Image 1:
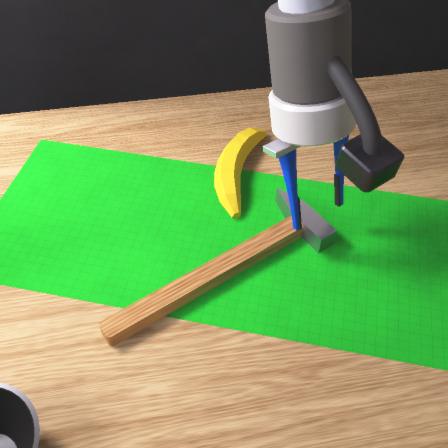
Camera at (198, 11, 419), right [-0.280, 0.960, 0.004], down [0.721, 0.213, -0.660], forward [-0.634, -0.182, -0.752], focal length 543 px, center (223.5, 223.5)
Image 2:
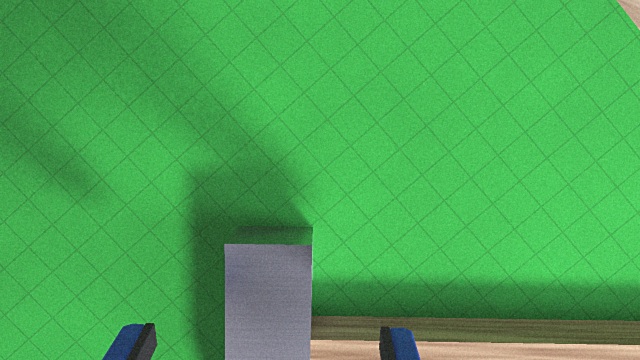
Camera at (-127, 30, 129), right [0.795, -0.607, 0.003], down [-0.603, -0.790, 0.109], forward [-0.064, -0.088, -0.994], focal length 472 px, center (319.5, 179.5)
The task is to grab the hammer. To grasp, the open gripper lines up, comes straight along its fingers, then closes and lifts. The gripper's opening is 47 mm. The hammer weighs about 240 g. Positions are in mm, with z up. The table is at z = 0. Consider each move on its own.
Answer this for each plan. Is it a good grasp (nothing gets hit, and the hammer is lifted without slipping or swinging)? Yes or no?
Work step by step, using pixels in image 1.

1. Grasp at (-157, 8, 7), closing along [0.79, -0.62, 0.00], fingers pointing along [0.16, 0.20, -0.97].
Open fingertips: (301, 250) and (337, 228)
Their height above the table: 7 mm
Way in: clear.
The fingers overlap it by 15 mm from their tips.
Width at the pads: 19 mm
Once gripped, the pads press on it head-on.
Weight: about 240 g
Center of mass: (292, 229)
The pads can hold that.
Answer: Yes

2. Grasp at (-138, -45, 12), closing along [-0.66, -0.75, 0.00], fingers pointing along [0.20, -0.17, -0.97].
Open fingertips: (249, 223) and (277, 254)
Their height above the table: 12 mm
Way in: clear.
The fingers overlap it by 5 mm from their tips.
Width at the pads: 17 mm
Once gripped, the pads press on it head-on.
Weight: about 240 g
Center of mass: (292, 229)
The pads can hold that.
Answer: Yes
